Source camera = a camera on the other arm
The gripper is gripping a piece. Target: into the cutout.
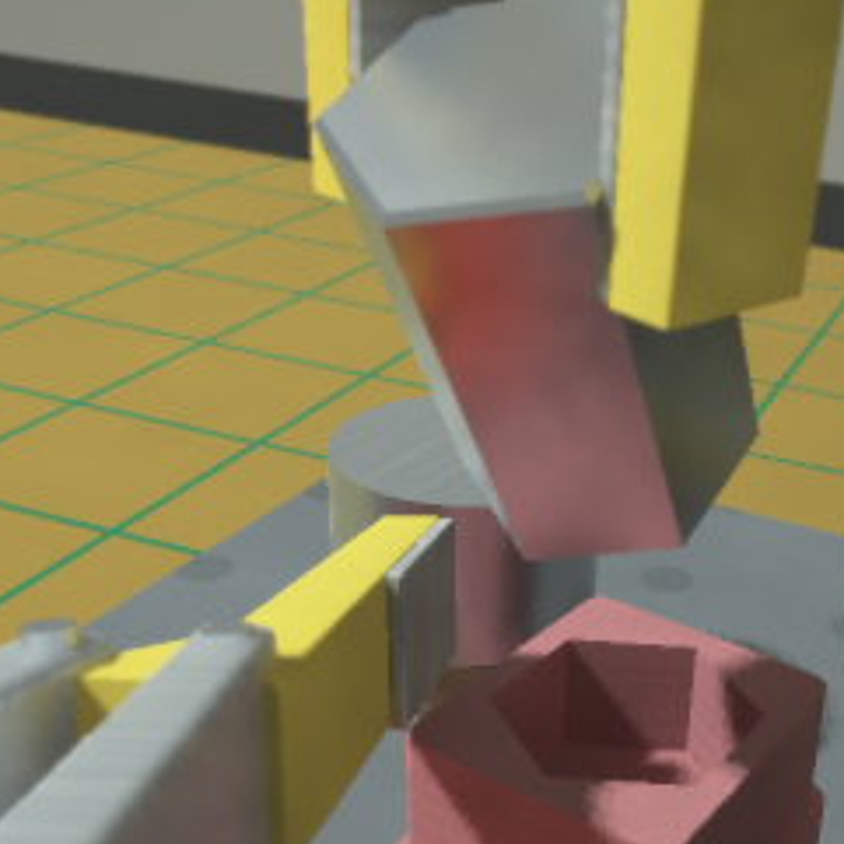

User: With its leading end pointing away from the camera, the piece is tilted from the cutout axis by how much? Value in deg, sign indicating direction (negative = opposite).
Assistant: 27
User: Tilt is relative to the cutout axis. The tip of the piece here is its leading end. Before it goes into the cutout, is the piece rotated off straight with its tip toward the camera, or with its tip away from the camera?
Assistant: It's rotated with its tip away from the camera.
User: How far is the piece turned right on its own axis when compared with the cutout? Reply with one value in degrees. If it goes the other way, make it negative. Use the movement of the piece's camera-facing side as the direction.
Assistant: -1
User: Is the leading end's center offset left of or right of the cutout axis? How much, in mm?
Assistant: left, 4.2 mm
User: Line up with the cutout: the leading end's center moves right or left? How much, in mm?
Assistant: right, 4.2 mm
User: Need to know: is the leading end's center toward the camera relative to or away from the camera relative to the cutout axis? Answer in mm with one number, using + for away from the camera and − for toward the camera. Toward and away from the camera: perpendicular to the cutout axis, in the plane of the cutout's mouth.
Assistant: -0.2
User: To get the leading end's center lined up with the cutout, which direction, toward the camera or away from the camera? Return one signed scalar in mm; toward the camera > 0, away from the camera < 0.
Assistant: -0.2
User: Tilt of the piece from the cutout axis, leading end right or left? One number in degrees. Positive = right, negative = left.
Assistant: 13
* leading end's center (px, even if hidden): [610, 451]
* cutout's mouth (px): [627, 707]
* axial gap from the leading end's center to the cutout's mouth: 36.4 mm
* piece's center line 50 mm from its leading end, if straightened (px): [637, 12]
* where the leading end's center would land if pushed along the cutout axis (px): [595, 706]
